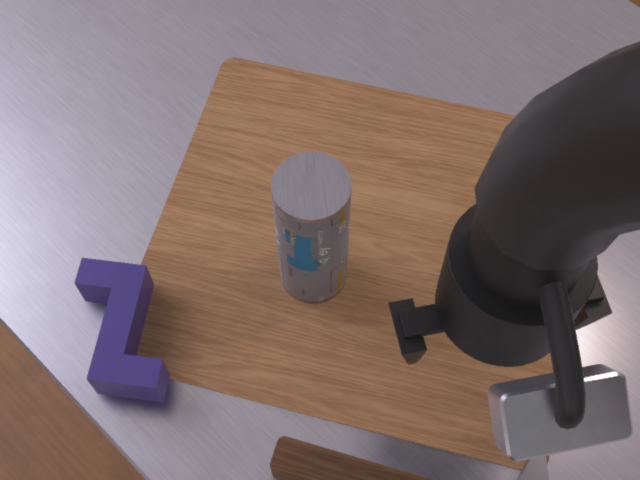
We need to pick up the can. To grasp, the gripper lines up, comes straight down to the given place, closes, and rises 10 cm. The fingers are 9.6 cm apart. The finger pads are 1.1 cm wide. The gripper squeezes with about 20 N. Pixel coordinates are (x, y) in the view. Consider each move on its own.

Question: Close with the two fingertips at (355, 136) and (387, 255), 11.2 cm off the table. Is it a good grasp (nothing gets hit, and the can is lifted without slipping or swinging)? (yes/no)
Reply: no

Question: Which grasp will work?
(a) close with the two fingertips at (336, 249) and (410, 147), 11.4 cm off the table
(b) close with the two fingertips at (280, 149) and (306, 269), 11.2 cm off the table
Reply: (b)

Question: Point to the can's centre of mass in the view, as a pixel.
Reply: (312, 233)

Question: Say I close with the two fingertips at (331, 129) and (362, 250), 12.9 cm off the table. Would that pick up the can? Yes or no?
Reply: No

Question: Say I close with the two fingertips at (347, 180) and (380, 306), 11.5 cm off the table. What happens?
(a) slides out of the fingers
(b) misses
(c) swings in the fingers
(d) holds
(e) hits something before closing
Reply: e

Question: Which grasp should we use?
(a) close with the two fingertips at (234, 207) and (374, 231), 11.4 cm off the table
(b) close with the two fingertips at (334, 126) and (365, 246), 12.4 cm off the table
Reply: (a)

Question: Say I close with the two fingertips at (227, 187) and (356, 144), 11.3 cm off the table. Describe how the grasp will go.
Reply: A finger catches its edge, and pushes it aside.

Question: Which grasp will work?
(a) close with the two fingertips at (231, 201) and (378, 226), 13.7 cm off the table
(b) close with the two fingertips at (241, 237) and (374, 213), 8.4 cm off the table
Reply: (b)

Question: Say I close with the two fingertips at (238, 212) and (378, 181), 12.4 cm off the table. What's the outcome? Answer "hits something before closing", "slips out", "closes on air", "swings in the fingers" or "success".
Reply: success

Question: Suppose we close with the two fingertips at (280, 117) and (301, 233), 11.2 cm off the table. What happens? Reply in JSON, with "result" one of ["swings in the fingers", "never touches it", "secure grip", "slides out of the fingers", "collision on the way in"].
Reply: {"result": "collision on the way in"}
